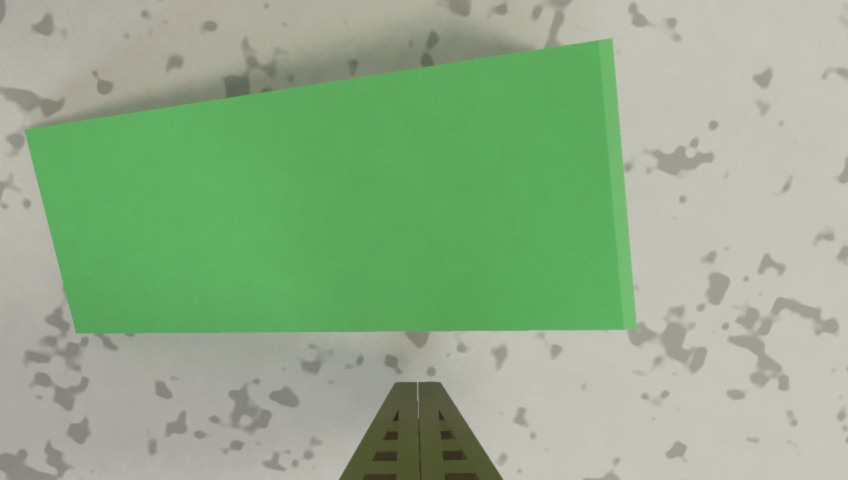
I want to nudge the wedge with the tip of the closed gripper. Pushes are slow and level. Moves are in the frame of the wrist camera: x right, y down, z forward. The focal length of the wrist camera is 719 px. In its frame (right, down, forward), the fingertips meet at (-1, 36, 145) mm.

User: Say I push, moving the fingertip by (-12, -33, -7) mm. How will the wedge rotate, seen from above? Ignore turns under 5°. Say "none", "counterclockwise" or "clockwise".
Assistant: clockwise

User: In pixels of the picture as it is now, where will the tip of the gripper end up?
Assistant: (353, 255)

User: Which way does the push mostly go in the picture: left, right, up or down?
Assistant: up

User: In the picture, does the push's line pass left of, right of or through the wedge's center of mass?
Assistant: Left of it
